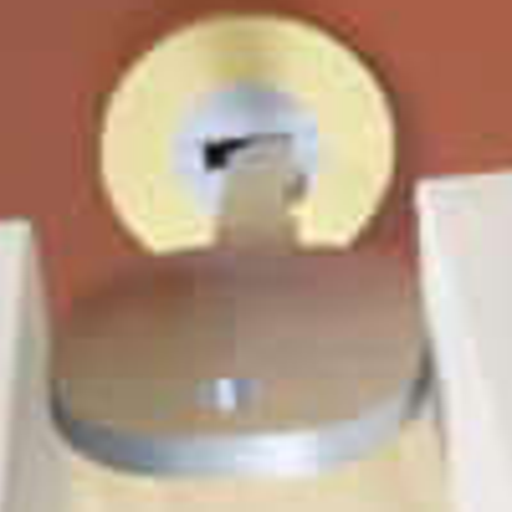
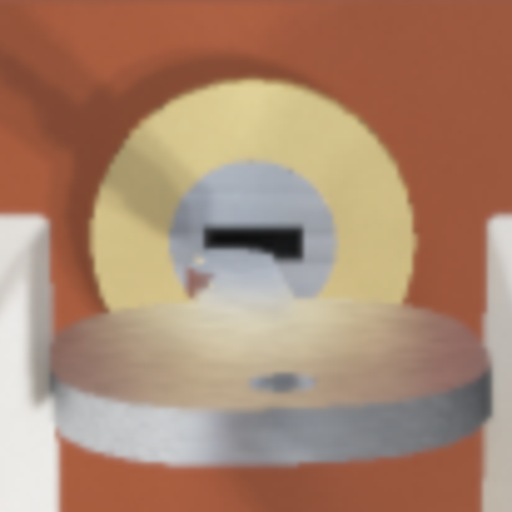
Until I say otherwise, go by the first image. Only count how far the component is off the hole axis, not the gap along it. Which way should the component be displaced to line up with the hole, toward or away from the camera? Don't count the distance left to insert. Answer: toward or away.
away
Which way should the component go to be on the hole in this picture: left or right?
left
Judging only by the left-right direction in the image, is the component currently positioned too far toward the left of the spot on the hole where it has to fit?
No
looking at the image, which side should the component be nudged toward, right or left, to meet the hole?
left
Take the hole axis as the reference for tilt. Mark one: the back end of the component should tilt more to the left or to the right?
right
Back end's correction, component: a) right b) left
a
